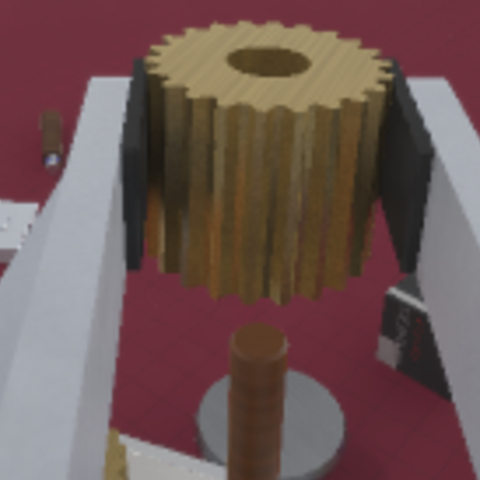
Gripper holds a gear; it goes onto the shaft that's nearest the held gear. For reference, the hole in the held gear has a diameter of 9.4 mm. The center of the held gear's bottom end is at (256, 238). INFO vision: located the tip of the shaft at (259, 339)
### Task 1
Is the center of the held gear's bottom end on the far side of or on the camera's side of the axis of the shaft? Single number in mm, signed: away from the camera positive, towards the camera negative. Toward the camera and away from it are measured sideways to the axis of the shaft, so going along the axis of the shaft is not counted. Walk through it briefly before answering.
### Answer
Bottom at (256, 238), shaft at (259, 339)
Gap along the axis ≈ 22.2 mm
Pushed straight on, it lands at (250, 374)
Its miss has a component of 35.1 px towards the camera
Scale that way ≈ 5.22 px/mm
Offset = 35.1 / 5.22 = 6.7 mm
Answer: -6.7
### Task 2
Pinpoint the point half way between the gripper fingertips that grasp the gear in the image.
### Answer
(262, 114)
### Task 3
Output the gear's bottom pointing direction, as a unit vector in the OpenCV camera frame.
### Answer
[-0.03, 0.90, 0.43]
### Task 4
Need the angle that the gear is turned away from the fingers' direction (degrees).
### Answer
95°
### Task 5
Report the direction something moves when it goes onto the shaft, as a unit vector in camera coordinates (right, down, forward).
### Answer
[0.00, 0.87, 0.50]
